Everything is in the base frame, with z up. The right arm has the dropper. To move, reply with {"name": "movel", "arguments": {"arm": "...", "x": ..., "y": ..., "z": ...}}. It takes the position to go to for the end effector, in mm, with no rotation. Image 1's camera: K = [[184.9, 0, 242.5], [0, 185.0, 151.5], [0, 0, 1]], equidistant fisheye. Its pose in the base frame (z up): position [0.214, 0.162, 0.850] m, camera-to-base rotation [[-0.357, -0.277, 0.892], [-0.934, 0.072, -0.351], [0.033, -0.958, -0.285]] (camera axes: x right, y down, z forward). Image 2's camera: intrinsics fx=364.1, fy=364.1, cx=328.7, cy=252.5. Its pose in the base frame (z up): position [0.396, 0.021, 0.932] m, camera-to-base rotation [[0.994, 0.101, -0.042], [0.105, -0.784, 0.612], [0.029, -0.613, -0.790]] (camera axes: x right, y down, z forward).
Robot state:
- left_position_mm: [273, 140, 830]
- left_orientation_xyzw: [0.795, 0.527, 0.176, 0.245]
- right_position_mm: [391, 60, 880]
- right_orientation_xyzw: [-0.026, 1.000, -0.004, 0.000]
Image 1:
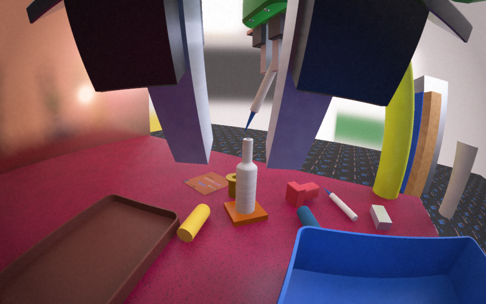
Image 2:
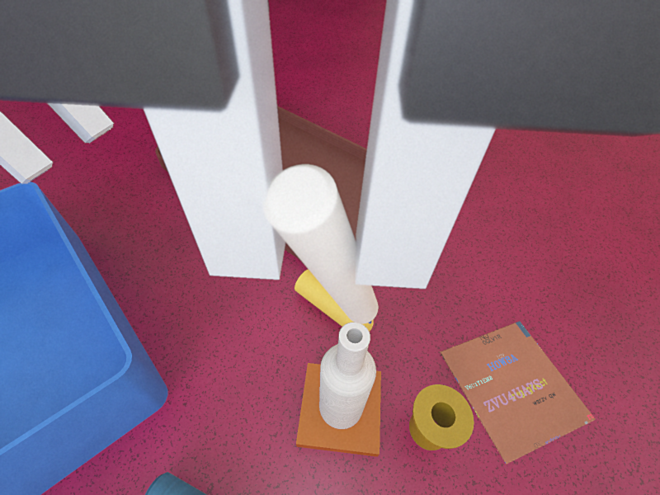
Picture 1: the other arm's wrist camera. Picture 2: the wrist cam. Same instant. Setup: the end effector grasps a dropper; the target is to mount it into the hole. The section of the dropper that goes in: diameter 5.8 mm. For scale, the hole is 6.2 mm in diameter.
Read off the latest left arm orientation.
[0.795, 0.527, 0.176, 0.245]

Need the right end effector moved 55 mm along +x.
{"name": "movel", "arguments": {"arm": "right", "x": 446, "y": 60, "z": 880}}
